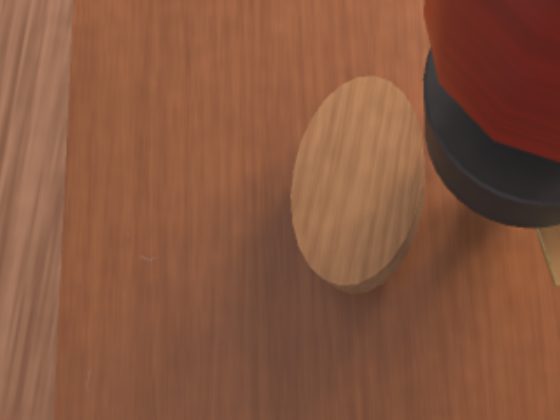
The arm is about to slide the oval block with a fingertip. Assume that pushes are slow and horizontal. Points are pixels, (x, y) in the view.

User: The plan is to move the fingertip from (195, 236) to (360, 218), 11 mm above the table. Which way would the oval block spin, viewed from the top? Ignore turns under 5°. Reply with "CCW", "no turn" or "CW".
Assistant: CCW
